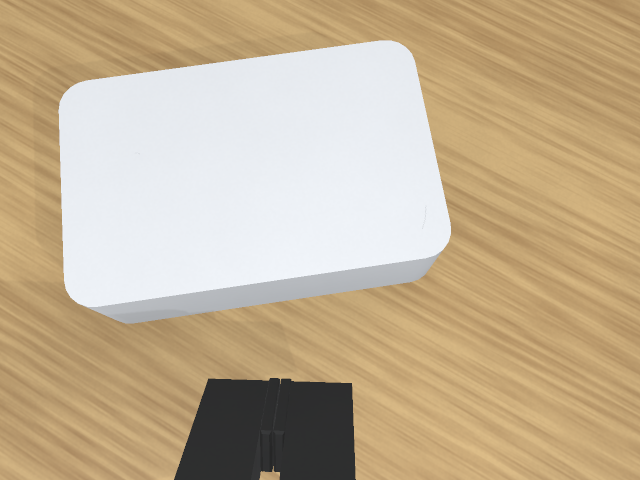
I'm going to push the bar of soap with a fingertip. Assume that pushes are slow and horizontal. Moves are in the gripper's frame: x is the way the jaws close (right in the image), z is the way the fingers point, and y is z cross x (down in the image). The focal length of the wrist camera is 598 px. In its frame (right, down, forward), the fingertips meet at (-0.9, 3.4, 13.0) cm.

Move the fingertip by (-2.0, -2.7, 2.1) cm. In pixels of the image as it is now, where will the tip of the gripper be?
(200, 244)

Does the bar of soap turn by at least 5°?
Yes
